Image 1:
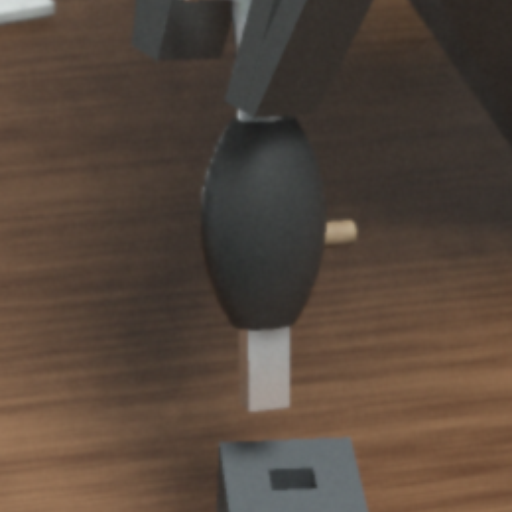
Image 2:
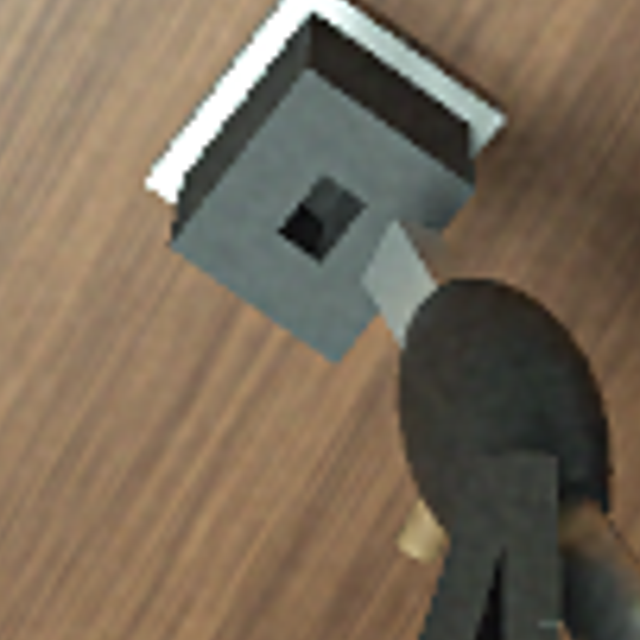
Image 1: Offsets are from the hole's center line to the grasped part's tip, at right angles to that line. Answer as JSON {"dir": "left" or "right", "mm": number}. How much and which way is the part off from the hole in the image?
{"dir": "left", "mm": 3}
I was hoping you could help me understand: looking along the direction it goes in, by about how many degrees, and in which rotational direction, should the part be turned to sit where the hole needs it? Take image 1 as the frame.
12° clockwise
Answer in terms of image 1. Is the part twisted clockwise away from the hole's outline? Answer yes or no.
No
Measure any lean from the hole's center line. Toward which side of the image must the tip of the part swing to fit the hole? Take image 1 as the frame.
Left
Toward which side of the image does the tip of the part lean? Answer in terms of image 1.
Right
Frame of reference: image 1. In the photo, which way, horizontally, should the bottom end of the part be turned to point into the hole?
Left
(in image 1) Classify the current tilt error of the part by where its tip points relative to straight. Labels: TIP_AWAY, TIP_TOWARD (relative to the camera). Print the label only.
TIP_TOWARD
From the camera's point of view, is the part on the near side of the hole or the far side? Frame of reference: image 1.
The far side.
